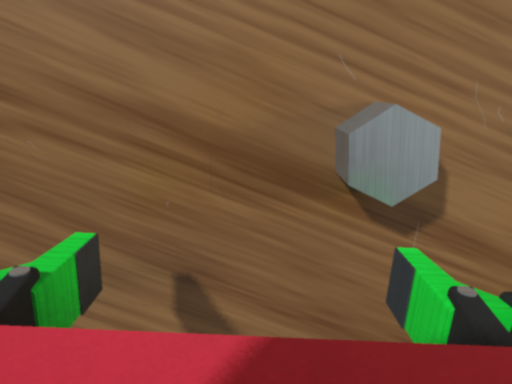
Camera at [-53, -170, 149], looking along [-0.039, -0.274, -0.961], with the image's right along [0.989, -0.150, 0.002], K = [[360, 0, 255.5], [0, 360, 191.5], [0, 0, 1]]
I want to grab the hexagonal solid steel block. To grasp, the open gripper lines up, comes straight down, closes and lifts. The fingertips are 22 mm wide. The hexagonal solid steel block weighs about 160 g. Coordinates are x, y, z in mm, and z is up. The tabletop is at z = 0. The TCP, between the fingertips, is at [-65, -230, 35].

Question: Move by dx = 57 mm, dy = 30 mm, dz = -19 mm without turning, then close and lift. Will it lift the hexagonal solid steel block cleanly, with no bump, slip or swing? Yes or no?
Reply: Yes
